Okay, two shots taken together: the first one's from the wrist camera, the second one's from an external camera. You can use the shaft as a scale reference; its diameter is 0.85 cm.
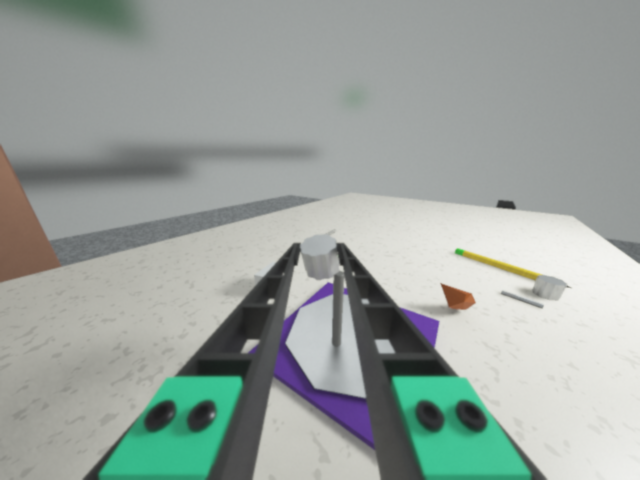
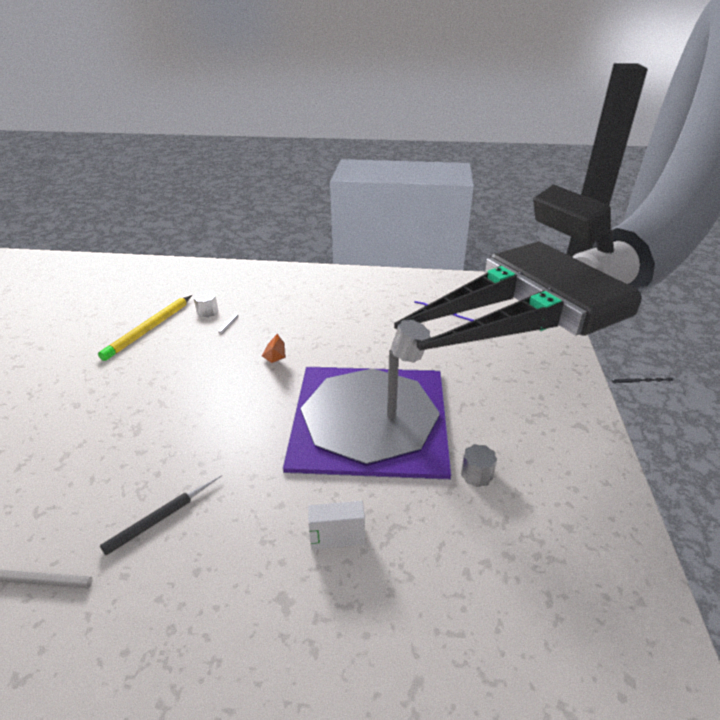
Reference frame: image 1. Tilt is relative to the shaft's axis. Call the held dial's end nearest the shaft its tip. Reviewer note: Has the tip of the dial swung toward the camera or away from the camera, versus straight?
The tip has swung 13° away from the camera.
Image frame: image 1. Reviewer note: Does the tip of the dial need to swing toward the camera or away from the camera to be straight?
The tip needs to swing 13° toward the camera.
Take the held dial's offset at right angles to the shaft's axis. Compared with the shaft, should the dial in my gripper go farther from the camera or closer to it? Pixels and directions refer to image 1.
It should go farther from the camera.
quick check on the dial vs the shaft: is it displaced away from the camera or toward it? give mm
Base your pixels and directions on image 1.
toward the camera, 3.4 mm
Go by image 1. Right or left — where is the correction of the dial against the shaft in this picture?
Right
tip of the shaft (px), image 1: [339, 272]
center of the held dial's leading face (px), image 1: [322, 268]
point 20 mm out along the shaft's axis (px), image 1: [339, 248]
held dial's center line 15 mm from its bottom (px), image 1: [319, 252]
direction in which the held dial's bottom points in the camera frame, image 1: [0.15, 0.82, 0.55]
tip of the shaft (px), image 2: [394, 350]
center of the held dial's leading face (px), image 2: [406, 352]
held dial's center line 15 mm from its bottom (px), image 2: [412, 337]
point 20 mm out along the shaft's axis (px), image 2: [395, 330]
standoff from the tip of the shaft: 5.5 mm
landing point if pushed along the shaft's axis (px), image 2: [405, 358]
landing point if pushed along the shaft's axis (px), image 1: [322, 274]
